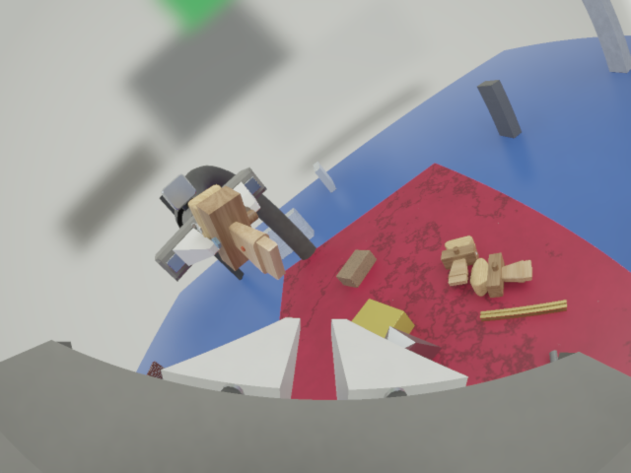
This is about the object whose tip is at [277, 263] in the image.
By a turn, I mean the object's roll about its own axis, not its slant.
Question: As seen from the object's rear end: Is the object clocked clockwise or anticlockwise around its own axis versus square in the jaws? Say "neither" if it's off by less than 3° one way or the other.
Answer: anticlockwise
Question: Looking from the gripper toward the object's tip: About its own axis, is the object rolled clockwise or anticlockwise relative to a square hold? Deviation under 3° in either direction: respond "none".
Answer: anticlockwise
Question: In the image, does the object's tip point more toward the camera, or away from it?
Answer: toward
